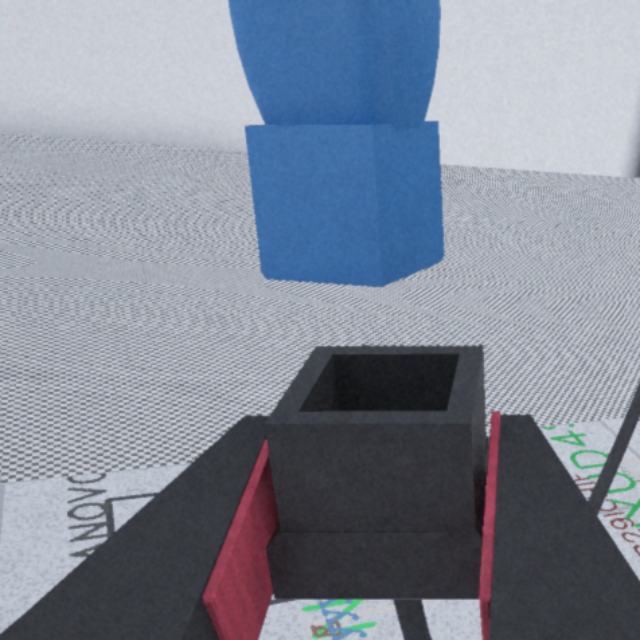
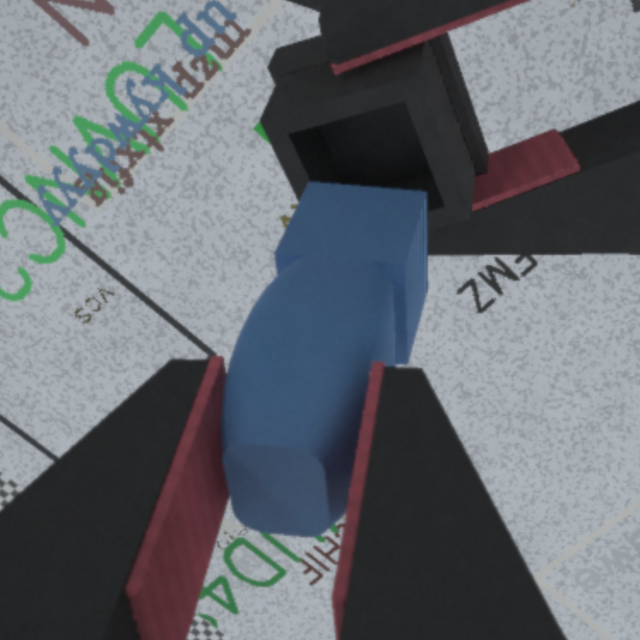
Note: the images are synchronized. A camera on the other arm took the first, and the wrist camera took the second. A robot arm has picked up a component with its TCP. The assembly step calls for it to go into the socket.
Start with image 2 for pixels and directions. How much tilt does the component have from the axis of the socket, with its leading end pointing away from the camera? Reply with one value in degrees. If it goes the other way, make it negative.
-3.0
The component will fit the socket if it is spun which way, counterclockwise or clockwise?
counterclockwise
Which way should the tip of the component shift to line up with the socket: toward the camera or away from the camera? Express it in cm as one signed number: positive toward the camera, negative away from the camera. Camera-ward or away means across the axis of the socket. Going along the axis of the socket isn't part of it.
0.06
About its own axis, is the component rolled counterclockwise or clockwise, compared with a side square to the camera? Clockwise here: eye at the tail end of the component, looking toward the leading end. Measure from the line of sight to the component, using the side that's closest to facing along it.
Counterclockwise
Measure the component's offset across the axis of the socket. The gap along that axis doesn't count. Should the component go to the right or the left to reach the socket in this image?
The left
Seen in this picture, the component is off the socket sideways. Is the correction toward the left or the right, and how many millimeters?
Toward the left, 2.3 mm
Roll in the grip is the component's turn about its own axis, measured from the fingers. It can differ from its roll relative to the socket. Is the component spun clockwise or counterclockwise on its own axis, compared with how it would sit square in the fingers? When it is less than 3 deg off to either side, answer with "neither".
neither
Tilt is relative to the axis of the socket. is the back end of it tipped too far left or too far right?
left
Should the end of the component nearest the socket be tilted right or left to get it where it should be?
left
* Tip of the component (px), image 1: [357, 270]
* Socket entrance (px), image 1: [385, 380]
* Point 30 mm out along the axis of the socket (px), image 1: [363, 128]
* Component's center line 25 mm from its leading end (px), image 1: [339, 35]
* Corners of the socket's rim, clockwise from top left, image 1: [332, 354], [459, 353], [446, 411], [297, 411]
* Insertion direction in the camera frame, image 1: [0.01, 0.92, 0.39]
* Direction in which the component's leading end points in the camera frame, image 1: [0.01, 0.95, 0.31]
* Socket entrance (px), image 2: [368, 171]
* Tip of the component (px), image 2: [371, 234]
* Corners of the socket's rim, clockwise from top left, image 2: [288, 134], [404, 101], [445, 207], [335, 235]
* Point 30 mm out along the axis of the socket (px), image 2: [337, 296]
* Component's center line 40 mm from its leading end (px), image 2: [289, 458]
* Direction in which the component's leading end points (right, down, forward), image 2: [0.11, -0.63, 0.77]
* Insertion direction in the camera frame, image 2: [0.03, -0.61, 0.79]
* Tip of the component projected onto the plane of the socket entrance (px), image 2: [383, 178]
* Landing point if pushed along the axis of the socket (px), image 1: [368, 385]
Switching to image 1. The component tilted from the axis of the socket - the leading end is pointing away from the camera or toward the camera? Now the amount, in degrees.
Toward, 5.2 deg
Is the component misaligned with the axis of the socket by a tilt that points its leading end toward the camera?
Yes
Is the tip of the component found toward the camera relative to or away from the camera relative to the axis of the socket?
Toward
